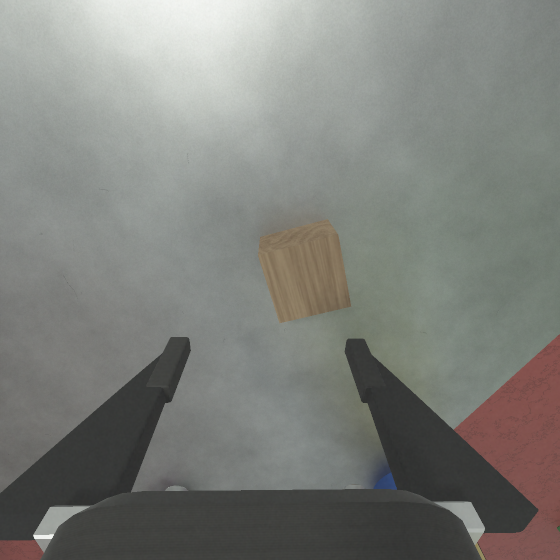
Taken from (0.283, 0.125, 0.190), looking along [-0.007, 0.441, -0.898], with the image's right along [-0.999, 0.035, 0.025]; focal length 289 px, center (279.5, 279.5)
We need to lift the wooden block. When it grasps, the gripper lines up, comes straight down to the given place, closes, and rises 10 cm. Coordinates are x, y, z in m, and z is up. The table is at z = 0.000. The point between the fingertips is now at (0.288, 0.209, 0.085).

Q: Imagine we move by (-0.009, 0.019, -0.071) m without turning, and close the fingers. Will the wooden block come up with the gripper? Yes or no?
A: No

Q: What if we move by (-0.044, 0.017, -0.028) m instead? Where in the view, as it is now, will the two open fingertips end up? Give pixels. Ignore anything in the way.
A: (286, 332) and (408, 333)

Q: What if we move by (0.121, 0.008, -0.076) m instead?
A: (45, 291) and (147, 292)

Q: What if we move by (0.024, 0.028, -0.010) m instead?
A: (159, 376) and (293, 376)

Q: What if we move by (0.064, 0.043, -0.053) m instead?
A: (127, 348) and (231, 349)
